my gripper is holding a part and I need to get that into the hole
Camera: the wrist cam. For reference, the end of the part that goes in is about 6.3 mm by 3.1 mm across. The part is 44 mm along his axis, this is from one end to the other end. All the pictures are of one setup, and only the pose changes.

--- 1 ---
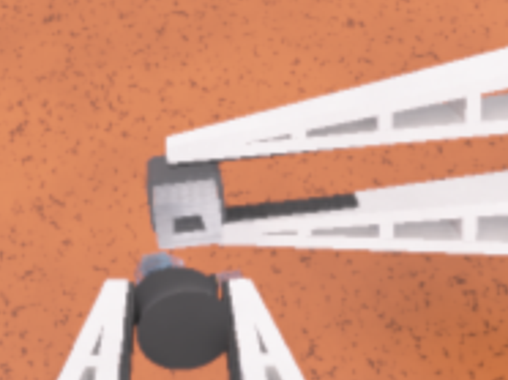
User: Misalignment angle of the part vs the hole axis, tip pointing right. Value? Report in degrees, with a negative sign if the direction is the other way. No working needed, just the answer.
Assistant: -7.0
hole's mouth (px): [188, 224]
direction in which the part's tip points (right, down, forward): [-0.12, -0.22, 0.97]
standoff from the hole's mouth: 5 mm

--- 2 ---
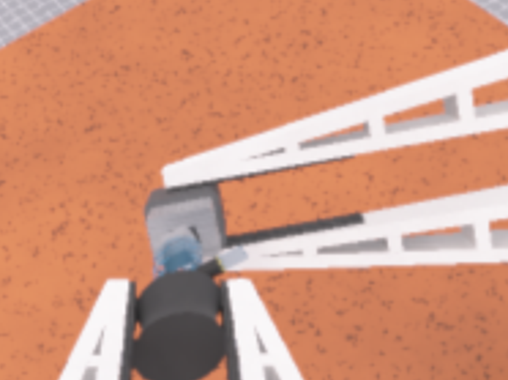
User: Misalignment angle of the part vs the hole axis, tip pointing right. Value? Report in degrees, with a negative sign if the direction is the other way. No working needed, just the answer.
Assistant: -3.6
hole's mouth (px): [182, 237]
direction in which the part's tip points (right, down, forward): [0.01, -0.40, 0.92]
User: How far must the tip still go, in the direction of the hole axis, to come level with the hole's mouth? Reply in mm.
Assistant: Unclear from nearly end-on: about 0 to 6 mm. A side view would help.

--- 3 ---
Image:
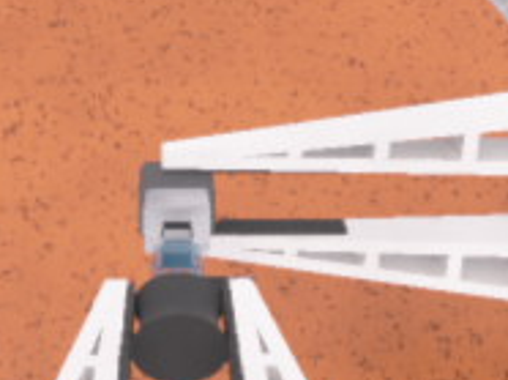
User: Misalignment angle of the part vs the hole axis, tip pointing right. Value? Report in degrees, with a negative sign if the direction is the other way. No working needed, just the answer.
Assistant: 0.0
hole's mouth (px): [177, 229]
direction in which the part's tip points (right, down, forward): [0.01, -0.40, 0.92]
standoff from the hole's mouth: 3 mm
